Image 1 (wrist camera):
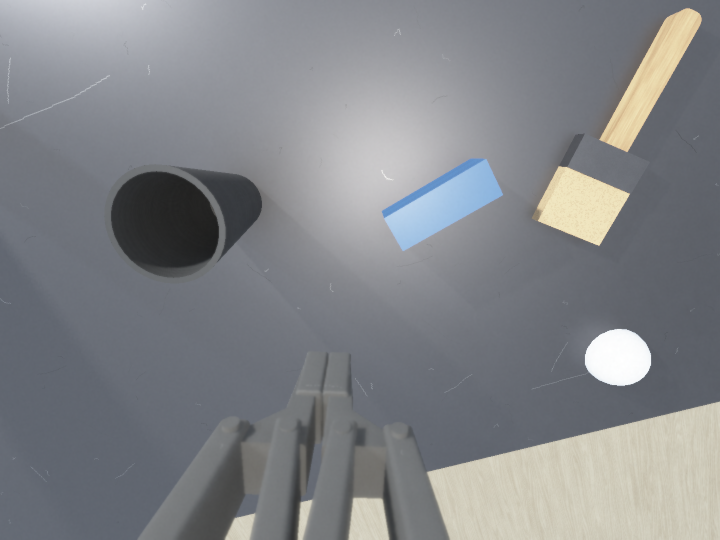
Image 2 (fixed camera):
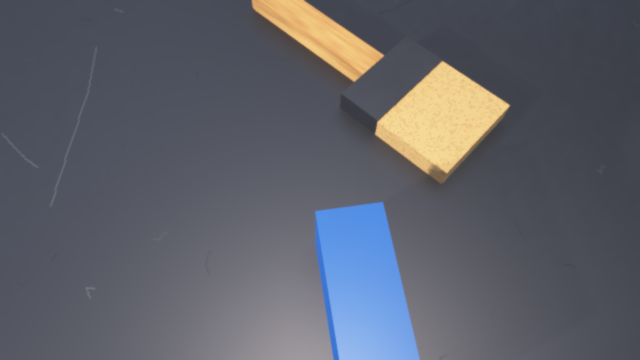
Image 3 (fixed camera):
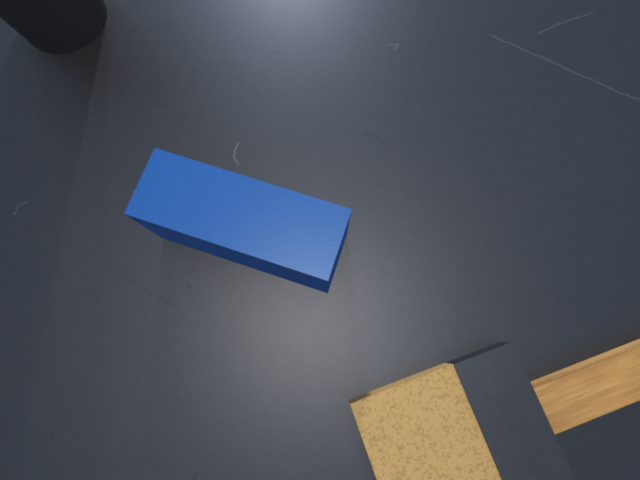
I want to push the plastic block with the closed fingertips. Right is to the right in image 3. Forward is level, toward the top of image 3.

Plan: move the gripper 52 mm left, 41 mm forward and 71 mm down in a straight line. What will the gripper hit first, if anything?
Nothing
